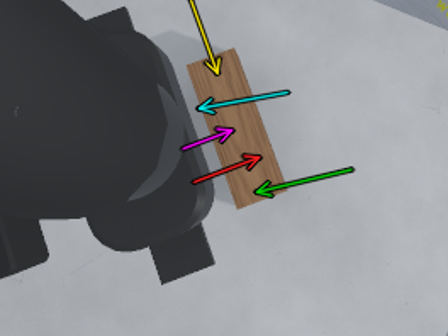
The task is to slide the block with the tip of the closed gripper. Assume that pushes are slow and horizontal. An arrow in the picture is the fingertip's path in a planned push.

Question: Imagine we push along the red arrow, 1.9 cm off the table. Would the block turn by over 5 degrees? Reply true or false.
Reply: true
